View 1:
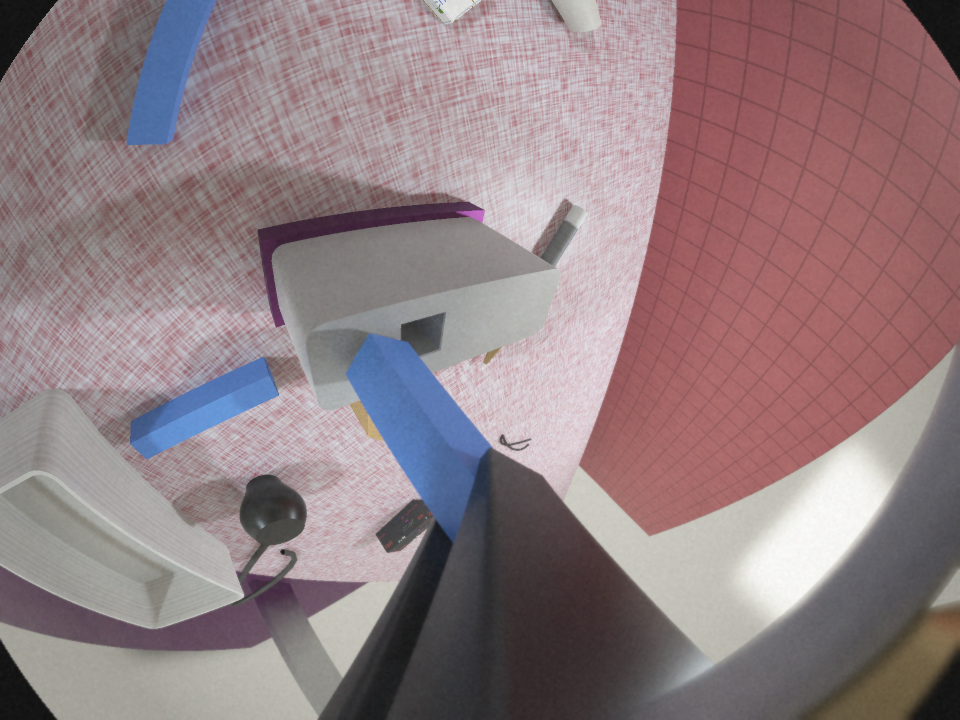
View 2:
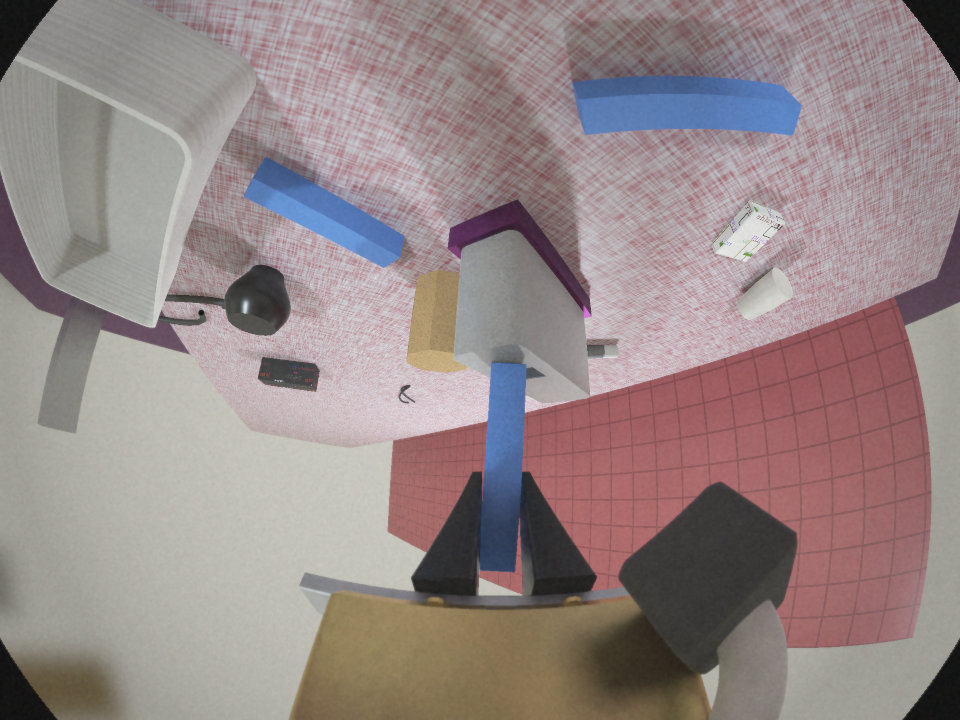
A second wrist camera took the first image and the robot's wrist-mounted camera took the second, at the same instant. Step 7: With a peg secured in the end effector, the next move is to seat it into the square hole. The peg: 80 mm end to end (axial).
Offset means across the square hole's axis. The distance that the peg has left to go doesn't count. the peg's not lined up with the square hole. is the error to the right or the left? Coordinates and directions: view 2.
to the left
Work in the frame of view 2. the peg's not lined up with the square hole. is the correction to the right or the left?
to the right
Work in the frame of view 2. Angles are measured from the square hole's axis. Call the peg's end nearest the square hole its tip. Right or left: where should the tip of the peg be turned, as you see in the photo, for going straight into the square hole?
left
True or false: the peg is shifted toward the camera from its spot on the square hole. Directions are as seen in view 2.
True
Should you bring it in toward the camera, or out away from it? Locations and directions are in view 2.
Out away from it
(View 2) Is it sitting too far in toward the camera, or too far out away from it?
Too far in toward the camera
